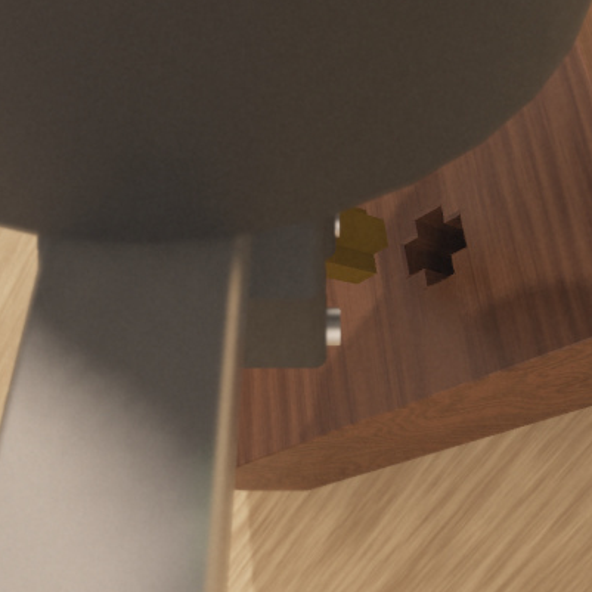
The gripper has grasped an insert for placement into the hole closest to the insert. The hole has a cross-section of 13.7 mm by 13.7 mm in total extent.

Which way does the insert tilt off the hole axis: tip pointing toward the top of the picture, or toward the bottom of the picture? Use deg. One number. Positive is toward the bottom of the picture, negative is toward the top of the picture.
-1
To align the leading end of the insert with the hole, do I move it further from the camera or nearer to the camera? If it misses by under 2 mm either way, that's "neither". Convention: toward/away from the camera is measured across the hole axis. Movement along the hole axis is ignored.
Nearer
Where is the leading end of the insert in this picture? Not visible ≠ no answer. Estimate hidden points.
(361, 246)
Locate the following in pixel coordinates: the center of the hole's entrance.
(431, 245)
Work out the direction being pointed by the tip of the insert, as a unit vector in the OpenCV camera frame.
[0.74, 0.20, 0.65]
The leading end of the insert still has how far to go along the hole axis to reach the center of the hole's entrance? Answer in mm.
12.2 mm
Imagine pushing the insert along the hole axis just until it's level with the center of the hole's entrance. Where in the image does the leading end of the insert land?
(407, 260)
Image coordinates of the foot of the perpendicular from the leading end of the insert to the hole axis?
(385, 230)
